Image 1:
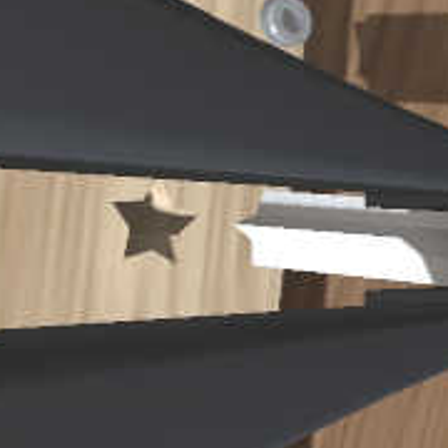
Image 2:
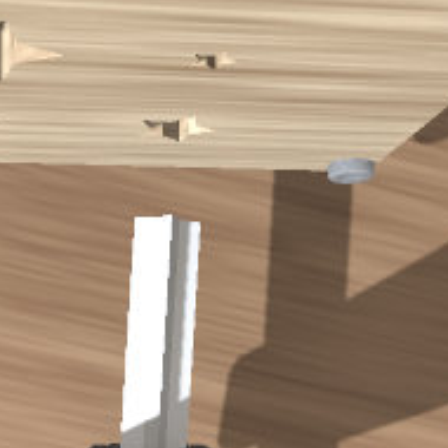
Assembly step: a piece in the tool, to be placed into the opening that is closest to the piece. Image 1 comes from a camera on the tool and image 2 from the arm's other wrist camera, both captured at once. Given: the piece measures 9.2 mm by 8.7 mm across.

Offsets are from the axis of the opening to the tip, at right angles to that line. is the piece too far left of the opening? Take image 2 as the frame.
yes

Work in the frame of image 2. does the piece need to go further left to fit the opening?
no

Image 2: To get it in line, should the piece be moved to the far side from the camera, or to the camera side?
To the camera side, 7 mm.

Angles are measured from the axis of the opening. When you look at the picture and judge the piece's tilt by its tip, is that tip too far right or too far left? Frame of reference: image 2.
The tip is too far right.

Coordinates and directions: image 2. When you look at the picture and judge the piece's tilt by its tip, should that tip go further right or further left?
The tip should go further left.
